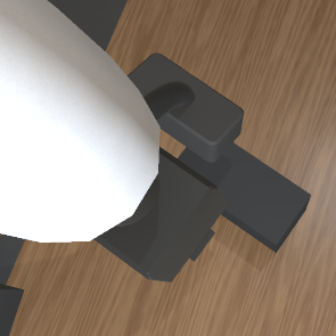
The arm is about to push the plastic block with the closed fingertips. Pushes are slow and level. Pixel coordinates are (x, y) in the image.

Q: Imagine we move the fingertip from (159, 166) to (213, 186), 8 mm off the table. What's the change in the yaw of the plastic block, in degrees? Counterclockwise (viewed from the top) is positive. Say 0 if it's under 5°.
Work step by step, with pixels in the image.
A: In the image, it goes mostly right.
The center of mass is at (242, 191). Projected to the push's height, it's at (244, 197).
The push's line passes through the center of mass.
Pushing right, through the center of mass, slides it with almost no turn.
Answer: 0
